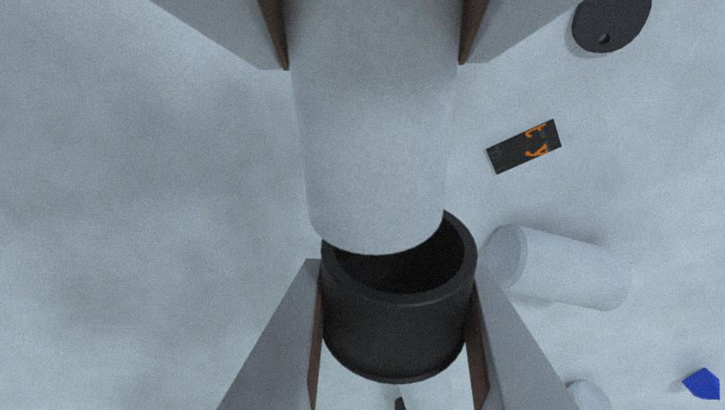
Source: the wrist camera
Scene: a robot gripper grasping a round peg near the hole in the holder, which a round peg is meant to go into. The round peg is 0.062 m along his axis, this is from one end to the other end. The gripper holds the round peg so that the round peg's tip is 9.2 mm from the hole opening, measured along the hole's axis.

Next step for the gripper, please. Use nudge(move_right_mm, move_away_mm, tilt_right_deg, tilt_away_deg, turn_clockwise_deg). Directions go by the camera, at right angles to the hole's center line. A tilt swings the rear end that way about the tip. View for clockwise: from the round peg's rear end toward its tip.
nudge(5.9, 0.2, 2, 0, 0)
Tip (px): (375, 214)
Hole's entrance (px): (398, 244)
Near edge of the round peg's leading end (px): (371, 254)
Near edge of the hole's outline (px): (397, 294)
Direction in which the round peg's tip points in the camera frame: [0.03, 0.78, 0.63]
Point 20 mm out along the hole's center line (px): (404, 177)
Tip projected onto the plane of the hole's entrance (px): (374, 243)
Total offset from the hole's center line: 6 mm
